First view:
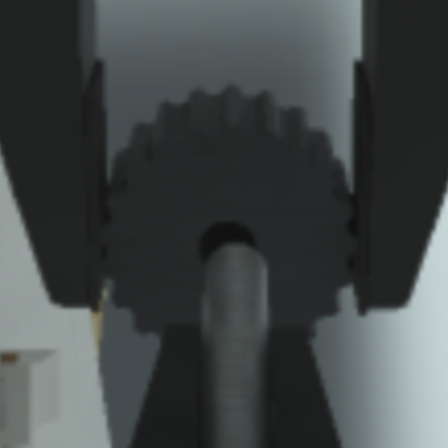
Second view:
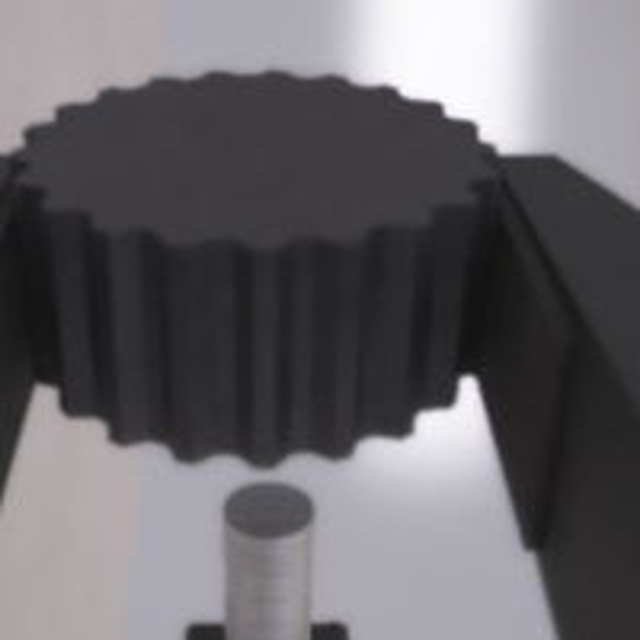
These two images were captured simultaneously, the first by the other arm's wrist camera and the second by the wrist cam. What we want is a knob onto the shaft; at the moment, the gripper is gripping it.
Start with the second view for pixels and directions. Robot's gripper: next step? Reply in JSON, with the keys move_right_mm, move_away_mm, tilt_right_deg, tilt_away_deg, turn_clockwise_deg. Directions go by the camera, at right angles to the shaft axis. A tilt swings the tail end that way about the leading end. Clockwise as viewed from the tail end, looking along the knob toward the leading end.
{"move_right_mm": 1.2, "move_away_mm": -3.7, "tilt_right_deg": 0, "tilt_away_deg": 0, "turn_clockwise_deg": 0}
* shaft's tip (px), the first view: (236, 271)
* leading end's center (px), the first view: (227, 248)
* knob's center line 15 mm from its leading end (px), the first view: (228, 203)
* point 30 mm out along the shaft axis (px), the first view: (236, 178)
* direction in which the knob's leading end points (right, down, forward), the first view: [-0.04, 0.25, -0.97]
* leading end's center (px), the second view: (254, 333)
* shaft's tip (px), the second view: (268, 509)
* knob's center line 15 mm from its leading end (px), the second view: (254, 155)
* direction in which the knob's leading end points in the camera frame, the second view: [0.00, 0.91, 0.42]
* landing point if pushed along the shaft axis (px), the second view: (254, 482)
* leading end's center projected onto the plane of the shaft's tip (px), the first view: (226, 298)
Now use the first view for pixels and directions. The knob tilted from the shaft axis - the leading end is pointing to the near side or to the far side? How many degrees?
0 degrees
